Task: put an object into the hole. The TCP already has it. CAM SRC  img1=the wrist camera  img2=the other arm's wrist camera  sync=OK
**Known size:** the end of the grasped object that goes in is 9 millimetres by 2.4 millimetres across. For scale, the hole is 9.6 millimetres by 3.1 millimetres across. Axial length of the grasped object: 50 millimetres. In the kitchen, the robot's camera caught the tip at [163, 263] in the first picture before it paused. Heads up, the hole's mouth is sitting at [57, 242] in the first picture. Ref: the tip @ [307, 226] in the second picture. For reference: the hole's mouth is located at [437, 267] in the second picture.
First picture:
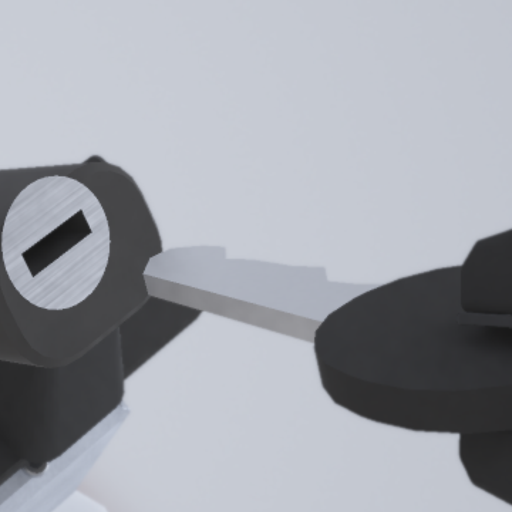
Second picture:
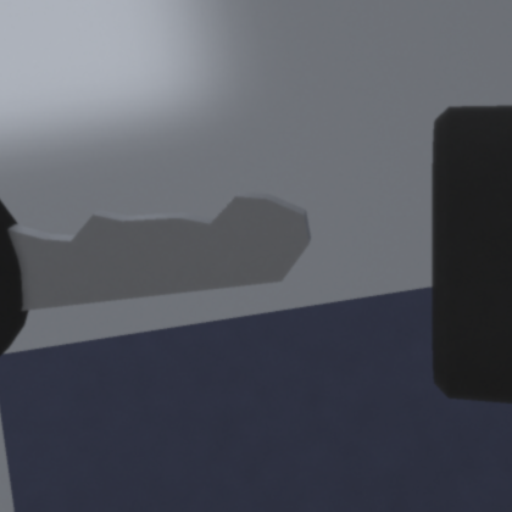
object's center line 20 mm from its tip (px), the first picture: [297, 296]
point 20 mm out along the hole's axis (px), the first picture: [184, 244]
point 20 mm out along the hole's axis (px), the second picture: [220, 258]
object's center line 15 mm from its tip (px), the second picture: [148, 247]
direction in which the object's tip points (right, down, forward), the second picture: [0.93, -0.15, -0.33]
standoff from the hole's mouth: 11 mm
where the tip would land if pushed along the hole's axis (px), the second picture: [435, 230]
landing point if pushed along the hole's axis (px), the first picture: [96, 261]
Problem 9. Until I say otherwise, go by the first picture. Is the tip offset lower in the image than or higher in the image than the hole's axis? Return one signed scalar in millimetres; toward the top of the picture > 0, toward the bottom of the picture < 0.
-2
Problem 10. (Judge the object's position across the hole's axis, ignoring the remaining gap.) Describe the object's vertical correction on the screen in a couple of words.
Move it up
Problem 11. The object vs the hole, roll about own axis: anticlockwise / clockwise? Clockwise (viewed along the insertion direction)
clockwise
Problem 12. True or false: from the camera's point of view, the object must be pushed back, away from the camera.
False
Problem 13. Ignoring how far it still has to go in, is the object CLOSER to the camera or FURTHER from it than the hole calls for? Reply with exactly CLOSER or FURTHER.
FURTHER
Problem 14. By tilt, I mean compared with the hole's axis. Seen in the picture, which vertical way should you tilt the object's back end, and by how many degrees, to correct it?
Up, 7°
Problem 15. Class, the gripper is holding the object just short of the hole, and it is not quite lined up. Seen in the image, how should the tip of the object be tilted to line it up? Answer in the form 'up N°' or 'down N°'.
down 7°
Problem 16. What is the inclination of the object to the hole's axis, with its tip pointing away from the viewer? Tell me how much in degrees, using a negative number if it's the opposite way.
6
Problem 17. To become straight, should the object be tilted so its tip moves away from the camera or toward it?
It should be tilted so its tip moves toward the camera.
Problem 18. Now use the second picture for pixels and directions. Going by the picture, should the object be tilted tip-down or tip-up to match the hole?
tip-down
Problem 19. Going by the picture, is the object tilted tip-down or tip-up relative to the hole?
tip-up
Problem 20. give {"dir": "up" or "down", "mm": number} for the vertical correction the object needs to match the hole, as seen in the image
{"dir": "down", "mm": 3}
